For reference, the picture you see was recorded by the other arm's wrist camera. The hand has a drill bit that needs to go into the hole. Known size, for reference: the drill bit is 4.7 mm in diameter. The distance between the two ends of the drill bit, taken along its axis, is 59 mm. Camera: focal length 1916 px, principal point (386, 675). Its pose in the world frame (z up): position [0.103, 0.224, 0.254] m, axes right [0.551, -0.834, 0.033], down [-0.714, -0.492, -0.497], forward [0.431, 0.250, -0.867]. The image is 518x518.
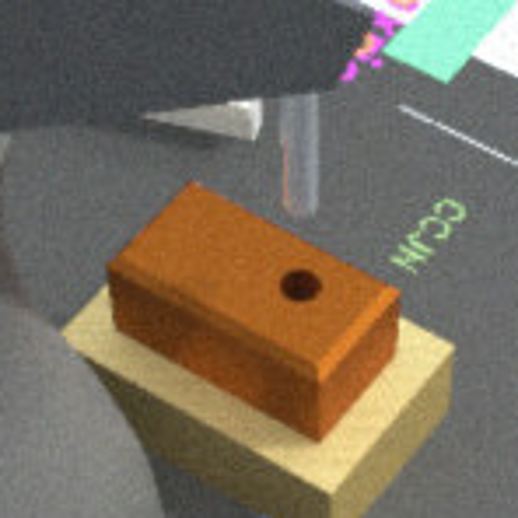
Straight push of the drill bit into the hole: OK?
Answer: No. Tilt the drill bit's top 5° away from the camera, pivoting on its bottom. Then slide it straight in.
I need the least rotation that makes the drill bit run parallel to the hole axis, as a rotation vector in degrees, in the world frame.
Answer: [-3, 4, 0]
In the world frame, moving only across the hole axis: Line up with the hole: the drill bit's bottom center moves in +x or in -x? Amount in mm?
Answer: 0 mm
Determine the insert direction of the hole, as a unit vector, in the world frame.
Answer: [0.00, 0.00, -1.00]
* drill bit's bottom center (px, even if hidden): (300, 205)
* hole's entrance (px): (300, 285)
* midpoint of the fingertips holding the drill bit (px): (312, 12)
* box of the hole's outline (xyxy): [278, 269, 321, 302]
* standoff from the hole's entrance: 17 mm
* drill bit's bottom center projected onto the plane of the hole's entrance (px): (300, 284)
